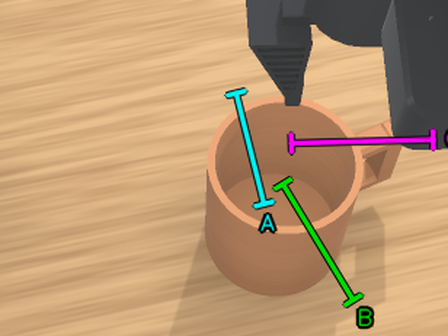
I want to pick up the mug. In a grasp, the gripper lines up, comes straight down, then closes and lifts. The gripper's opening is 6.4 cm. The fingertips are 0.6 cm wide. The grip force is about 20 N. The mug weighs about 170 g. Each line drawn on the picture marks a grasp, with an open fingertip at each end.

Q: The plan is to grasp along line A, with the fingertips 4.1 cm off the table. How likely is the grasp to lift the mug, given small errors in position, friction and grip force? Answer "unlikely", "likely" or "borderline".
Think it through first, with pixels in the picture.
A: Open fingertips: (236, 93) and (263, 204)
Way in: clear.
The fingers overlap it by 3.5 cm from their tips.
Width at the pads: 0.6 cm
Once gripped, the pads press on it head-on.
Weight: about 170 g
Center of mass: (289, 199), 3.4 cm horizontally from the middle of where it's gripped
The pads can hold that.
Answer: likely
